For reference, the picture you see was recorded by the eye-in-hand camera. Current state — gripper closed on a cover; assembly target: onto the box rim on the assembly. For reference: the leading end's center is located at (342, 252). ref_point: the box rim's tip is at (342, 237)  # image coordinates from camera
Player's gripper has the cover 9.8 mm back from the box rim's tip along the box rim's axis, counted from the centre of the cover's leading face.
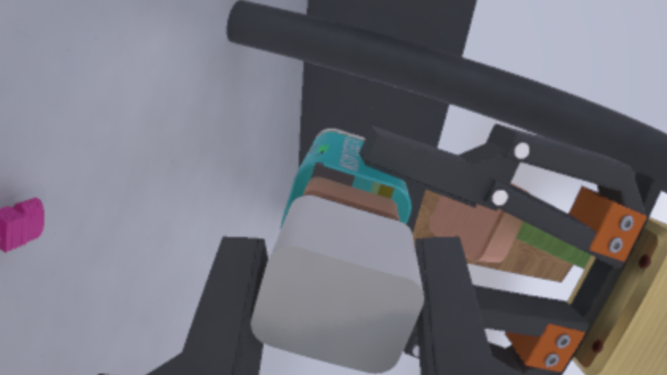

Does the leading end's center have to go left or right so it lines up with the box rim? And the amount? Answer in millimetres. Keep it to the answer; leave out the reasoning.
Left, 0.4 mm
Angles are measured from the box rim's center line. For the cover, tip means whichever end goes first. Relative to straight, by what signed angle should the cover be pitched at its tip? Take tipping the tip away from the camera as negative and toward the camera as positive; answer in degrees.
-4°
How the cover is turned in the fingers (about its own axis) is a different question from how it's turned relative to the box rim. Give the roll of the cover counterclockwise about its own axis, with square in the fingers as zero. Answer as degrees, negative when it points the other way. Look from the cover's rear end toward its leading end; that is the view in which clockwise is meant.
-18
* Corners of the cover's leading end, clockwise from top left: (295, 189), (418, 226), (387, 308), (270, 274)
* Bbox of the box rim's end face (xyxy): [284, 187, 403, 283]
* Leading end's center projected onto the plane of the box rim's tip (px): (344, 237)
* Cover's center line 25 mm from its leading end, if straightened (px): (336, 302)
